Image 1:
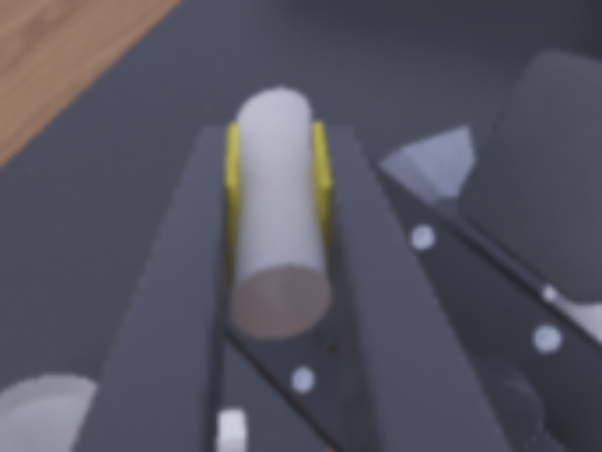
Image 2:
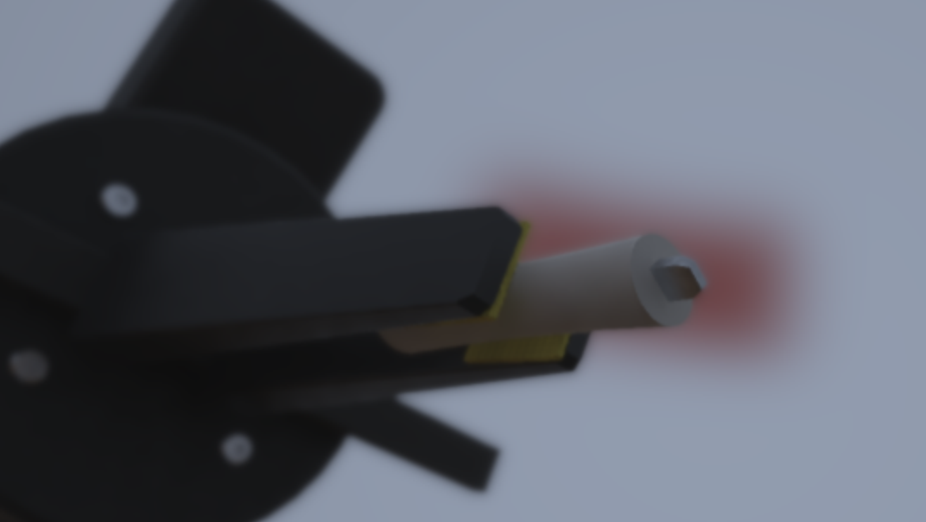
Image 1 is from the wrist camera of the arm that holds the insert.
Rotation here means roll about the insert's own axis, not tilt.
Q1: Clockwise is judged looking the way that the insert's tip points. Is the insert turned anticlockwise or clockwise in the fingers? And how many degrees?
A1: anticlockwise, 25.1 degrees
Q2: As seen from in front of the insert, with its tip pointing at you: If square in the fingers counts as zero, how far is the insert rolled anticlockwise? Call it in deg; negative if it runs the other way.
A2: -25.1
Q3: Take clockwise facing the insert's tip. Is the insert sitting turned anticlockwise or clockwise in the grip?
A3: clockwise
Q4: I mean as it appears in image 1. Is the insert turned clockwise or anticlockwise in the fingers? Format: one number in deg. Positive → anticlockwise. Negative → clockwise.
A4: 25.1
